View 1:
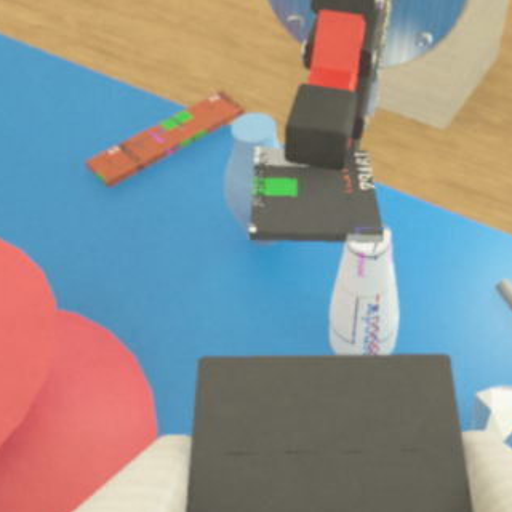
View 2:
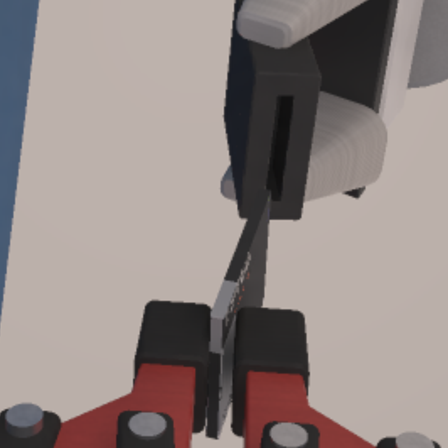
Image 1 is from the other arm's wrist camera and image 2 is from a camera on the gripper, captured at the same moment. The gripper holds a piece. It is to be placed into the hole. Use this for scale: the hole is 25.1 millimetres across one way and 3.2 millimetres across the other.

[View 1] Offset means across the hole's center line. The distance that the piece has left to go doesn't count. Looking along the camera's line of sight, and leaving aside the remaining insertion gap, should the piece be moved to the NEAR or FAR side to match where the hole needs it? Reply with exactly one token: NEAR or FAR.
NEAR

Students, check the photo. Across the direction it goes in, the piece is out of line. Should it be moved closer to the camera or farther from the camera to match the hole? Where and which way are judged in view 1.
Closer

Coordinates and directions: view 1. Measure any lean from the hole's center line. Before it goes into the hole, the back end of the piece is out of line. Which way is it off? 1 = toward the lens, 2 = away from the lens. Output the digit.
2
